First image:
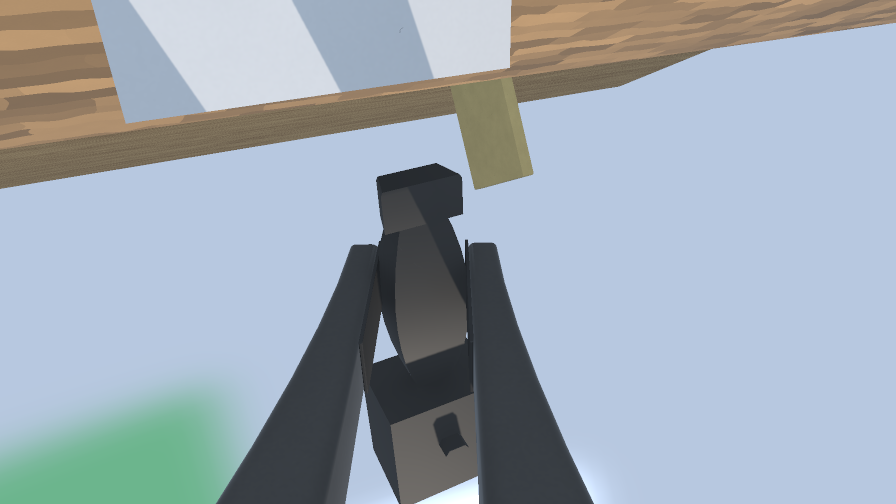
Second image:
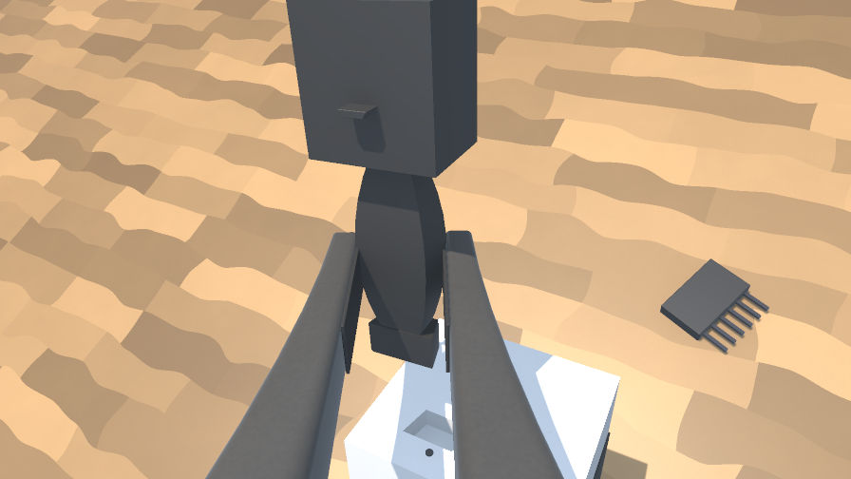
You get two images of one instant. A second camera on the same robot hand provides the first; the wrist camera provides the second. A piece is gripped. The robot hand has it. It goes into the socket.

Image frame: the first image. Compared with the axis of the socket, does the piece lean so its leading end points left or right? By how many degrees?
1° left
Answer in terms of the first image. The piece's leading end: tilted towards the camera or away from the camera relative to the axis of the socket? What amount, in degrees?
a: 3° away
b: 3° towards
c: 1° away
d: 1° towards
b
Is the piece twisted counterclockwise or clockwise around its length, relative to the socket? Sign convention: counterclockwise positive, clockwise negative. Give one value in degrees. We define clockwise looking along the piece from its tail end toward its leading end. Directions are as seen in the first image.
3
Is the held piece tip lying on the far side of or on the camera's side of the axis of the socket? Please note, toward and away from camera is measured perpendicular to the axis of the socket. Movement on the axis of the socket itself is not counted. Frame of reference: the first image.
far side
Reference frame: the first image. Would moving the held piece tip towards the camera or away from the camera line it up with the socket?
towards
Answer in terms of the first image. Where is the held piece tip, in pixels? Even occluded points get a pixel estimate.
(414,176)
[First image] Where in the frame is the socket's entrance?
(357,68)
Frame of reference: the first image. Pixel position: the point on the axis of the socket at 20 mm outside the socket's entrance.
(368,181)
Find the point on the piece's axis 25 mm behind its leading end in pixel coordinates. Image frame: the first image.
(422,283)
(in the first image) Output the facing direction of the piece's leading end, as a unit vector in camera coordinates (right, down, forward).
[-0.04, -0.85, -0.53]
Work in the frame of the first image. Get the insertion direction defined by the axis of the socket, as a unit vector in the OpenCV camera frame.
[-0.02, -0.88, -0.48]
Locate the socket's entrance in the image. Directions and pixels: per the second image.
(442,431)
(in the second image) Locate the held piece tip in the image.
(408,351)
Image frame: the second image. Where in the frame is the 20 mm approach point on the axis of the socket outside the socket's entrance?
(441,374)
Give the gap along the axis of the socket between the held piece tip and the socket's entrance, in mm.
21.6
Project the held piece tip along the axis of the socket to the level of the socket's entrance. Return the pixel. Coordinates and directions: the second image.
(411,412)
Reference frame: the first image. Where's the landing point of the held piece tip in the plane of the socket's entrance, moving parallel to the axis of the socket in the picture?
(408,59)
